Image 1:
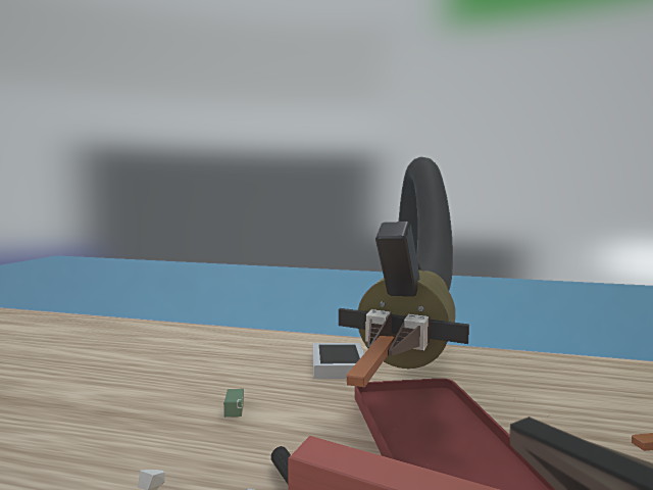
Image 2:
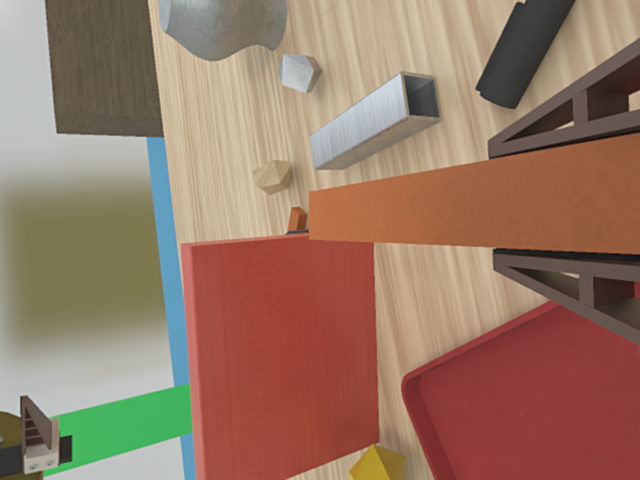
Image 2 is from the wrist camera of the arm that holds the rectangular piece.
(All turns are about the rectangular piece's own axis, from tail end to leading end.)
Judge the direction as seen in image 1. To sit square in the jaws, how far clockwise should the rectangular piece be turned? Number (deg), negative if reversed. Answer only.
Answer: 4
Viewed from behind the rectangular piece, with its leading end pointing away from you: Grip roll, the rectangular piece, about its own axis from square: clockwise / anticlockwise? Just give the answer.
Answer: Clockwise
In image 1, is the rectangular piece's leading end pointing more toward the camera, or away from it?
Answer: Toward
